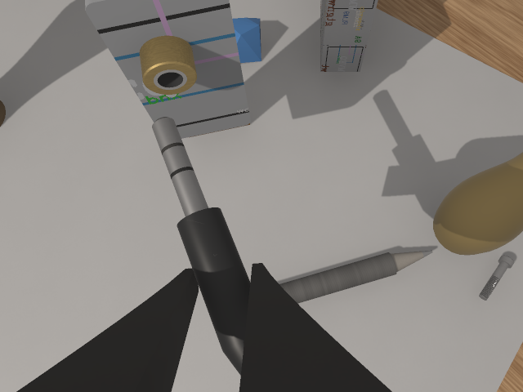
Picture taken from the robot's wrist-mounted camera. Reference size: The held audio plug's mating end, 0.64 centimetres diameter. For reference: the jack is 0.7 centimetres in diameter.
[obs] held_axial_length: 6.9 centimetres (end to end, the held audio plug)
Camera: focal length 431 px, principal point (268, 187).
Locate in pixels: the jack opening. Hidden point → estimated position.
(170, 80)

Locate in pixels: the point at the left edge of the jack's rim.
(157, 81)

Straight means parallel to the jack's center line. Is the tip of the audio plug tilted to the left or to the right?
The tip is tilted to the left.

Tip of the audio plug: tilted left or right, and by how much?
Left by 11.4°

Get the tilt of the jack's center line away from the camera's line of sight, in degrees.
53.9

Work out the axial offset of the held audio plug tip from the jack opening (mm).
9.3

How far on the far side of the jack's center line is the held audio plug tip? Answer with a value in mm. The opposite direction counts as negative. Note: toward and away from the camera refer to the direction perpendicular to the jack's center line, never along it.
5.8

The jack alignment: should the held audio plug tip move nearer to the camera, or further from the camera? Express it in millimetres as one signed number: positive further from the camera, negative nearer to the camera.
-5.8

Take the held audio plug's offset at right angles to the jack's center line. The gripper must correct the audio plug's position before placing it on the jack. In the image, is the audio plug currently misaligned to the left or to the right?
To the left

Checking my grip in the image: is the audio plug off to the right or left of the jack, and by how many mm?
Left, 3.8 mm

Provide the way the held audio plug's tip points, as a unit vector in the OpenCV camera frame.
[-0.39, -0.87, 0.29]

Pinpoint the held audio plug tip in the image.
(162, 121)

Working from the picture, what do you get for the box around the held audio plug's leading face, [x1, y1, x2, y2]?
[154, 116, 169, 126]

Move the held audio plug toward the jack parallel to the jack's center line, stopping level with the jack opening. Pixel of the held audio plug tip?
(158, 93)
